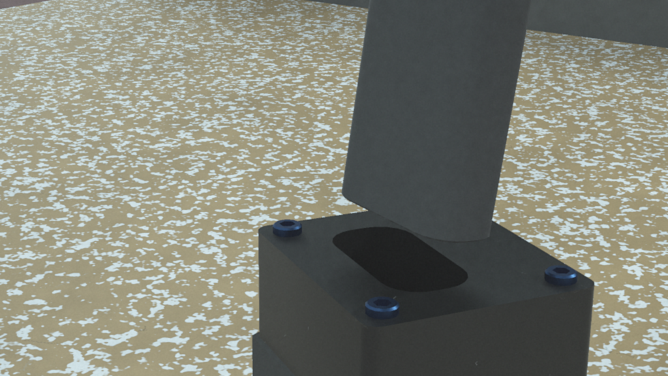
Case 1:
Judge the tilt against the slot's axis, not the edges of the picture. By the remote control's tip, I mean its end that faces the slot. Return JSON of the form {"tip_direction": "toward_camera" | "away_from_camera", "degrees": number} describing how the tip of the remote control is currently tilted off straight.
{"tip_direction": "toward_camera", "degrees": 4}
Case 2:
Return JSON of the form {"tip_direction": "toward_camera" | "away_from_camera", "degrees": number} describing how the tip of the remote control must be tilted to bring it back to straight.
{"tip_direction": "away_from_camera", "degrees": 4}
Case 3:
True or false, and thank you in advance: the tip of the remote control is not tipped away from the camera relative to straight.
True
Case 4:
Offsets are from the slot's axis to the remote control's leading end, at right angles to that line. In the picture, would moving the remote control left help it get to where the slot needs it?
Yes
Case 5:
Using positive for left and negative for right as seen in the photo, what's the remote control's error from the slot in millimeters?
-2.8 mm
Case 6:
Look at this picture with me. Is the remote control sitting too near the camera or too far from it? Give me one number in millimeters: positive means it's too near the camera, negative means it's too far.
+2.3 mm
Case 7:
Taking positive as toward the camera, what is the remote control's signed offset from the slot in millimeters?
+2.3 mm
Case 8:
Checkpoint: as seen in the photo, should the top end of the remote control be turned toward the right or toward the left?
left
